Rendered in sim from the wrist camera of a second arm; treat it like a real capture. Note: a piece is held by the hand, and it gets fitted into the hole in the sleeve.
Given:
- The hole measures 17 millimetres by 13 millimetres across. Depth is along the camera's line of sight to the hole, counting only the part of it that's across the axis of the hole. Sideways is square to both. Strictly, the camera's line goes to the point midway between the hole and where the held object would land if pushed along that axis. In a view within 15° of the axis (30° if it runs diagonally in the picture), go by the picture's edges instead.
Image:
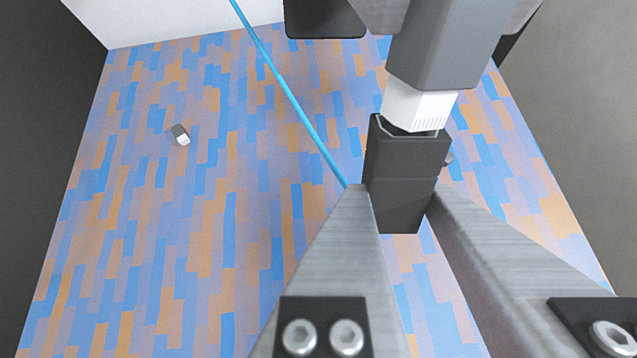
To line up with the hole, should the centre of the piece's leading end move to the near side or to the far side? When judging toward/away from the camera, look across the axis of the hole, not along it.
far side
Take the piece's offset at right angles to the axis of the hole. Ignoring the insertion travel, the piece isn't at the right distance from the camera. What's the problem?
It's too close to the camera.
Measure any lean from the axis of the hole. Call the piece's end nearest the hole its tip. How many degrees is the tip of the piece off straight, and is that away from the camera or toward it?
4°, toward the camera
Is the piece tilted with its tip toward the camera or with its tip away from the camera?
It's tilted 4° with its tip toward the camera.
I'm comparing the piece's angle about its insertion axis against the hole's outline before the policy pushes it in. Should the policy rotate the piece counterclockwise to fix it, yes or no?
No.
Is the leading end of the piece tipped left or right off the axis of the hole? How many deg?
left, 5 degrees
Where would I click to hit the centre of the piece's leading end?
[413, 120]
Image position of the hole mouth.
[408, 125]
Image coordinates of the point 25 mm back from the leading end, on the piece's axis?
[447, 24]
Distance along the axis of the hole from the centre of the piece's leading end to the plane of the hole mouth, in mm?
3.0 mm
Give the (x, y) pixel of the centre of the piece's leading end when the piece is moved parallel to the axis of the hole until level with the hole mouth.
[411, 129]
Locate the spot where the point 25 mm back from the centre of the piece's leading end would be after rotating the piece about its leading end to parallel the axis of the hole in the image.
[437, 23]
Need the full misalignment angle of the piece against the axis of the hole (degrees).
6 degrees
